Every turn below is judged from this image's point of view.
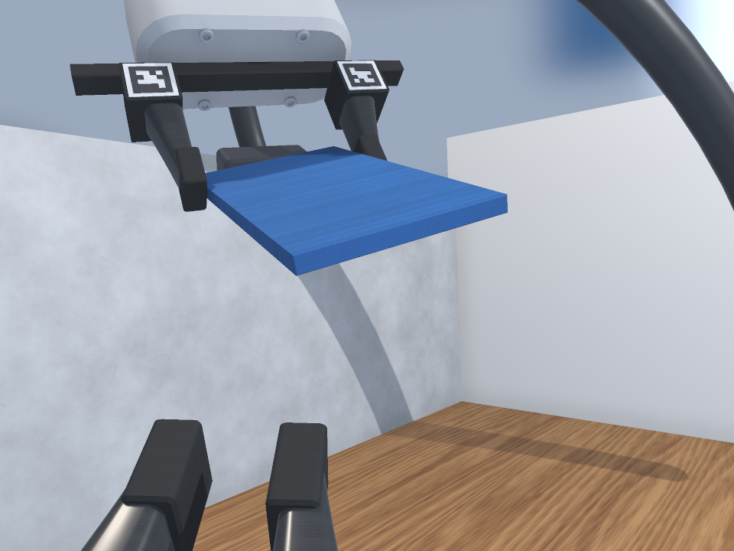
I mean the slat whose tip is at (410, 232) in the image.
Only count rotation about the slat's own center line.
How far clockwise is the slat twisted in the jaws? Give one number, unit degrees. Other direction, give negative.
-7
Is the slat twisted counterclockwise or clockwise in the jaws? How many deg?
counterclockwise, 7 degrees
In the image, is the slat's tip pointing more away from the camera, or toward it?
toward
